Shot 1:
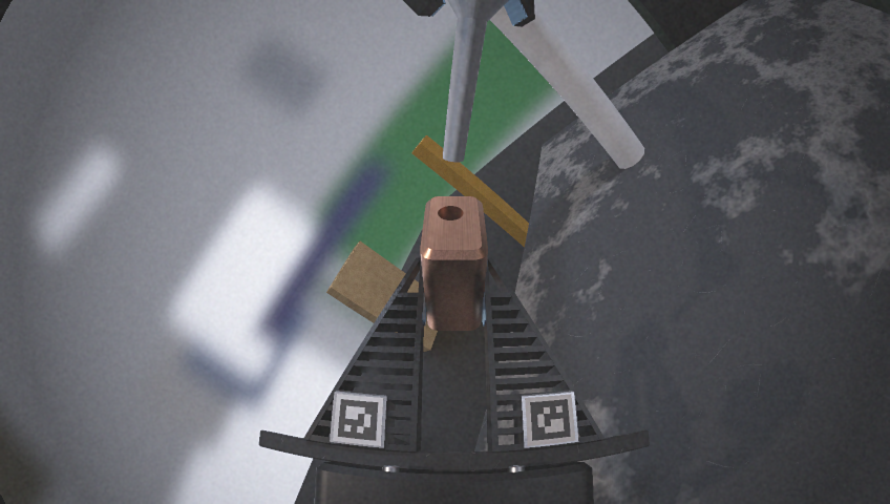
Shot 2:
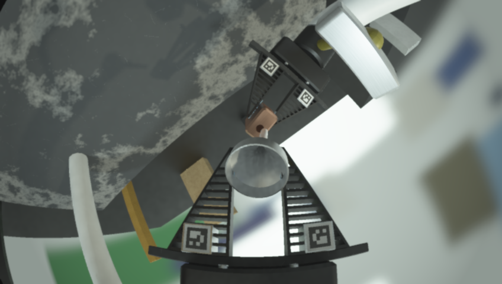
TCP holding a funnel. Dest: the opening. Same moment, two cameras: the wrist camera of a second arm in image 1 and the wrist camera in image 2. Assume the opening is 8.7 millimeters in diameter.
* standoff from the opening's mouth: 22.0 mm

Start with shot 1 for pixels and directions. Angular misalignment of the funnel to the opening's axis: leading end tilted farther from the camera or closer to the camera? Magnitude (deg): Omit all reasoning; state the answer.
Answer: closer, 7°

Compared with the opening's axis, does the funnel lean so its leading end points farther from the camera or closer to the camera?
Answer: closer
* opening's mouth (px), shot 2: x=260, y=128

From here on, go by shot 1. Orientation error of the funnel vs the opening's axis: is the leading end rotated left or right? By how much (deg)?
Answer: left, 7°

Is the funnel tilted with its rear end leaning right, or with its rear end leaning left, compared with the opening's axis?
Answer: right

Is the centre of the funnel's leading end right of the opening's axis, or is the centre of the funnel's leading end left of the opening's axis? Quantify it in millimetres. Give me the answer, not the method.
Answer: right, 0.9 mm
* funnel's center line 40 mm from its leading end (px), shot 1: x=472, y=18
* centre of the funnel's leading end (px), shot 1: x=453, y=158

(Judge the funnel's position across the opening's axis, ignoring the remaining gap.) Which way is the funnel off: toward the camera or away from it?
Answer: Toward the camera, 4.2 mm.

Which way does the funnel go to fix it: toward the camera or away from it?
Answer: Away from the camera, 4.2 mm.
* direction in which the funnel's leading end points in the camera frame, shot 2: [0.10, -0.39, 0.91]
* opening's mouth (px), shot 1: x=450, y=212
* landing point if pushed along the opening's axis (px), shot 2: x=261, y=125
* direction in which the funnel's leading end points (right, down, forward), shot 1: [-0.12, 0.81, 0.58]
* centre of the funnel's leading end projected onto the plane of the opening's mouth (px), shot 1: x=453, y=220
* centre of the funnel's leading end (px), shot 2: x=264, y=131

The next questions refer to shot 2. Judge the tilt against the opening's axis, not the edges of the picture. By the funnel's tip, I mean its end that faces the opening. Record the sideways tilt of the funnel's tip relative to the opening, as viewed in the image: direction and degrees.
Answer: Right, 10°
